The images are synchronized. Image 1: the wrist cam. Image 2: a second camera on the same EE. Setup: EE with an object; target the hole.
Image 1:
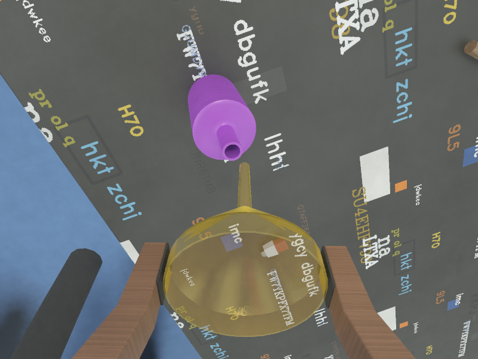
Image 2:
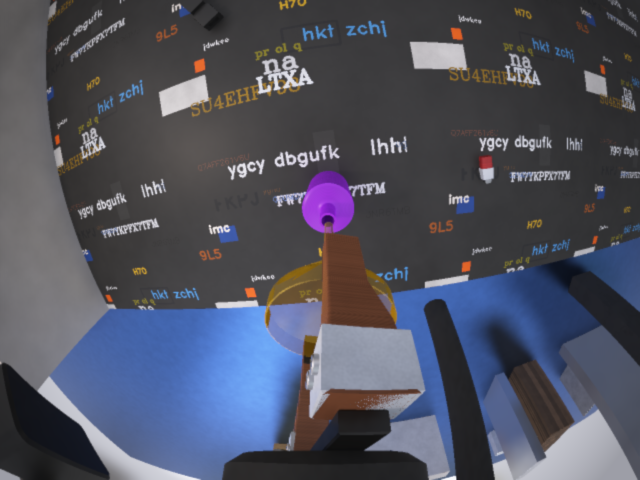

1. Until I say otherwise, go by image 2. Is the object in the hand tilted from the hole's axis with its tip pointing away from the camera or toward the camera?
toward

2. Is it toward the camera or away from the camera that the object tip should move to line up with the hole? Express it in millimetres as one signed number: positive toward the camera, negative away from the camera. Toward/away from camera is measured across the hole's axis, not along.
-4.1

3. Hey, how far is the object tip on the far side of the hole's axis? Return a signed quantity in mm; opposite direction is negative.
-4.1

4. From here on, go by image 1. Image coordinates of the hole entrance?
(232, 151)

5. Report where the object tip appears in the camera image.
(244, 166)

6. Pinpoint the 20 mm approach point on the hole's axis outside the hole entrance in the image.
(237, 165)

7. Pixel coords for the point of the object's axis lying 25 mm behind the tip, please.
(244, 189)

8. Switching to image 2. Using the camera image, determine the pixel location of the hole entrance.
(327, 221)

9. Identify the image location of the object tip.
(328, 225)

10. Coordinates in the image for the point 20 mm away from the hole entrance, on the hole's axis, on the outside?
(327, 229)

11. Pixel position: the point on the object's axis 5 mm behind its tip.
(328, 228)

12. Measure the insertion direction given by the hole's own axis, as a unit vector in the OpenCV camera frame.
[0.03, -0.39, 0.92]

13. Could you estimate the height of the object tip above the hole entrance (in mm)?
21.7 mm

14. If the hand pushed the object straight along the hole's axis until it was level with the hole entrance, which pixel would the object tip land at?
(328, 216)

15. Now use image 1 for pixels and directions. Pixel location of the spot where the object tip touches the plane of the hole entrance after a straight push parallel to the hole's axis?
(238, 151)

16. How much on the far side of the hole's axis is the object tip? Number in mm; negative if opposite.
1.5
